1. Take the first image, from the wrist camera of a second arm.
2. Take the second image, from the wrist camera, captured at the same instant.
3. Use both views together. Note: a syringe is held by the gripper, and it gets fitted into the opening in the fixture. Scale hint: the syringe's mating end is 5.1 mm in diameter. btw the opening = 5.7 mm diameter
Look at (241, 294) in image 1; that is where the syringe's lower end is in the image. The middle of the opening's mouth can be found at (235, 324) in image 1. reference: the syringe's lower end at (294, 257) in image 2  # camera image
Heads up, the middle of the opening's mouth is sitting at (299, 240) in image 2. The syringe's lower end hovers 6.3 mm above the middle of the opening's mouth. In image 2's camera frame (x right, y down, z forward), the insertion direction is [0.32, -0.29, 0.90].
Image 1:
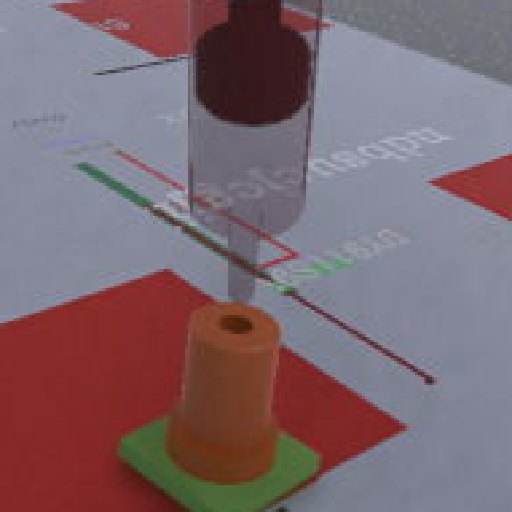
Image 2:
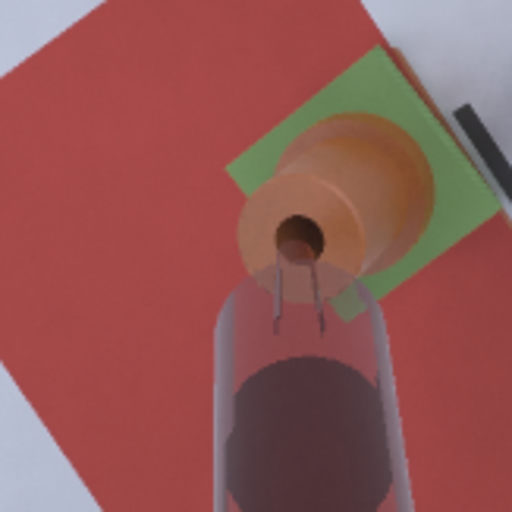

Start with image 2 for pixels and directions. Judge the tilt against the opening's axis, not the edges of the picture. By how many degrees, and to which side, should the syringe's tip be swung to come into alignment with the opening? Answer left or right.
19 degrees, right
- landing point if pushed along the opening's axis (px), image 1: (236, 329)
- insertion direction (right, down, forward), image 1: [-0.09, 0.93, 0.36]
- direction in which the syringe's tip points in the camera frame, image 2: [0.00, -0.42, 0.91]
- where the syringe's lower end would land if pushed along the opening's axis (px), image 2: (312, 242)
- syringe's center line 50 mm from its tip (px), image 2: (310, 479)
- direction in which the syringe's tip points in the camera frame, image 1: [0.01, 0.76, 0.65]
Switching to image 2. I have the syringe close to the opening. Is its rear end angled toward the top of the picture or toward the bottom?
Bottom
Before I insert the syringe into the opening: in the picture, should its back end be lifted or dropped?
Lifted
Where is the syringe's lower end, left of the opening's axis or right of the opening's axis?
right
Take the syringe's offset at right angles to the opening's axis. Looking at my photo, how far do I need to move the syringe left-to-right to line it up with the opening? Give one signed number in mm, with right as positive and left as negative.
-1.4 mm
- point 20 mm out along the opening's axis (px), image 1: (250, 210)
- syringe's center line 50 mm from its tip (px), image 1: (254, 34)
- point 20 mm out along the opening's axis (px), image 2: (241, 290)
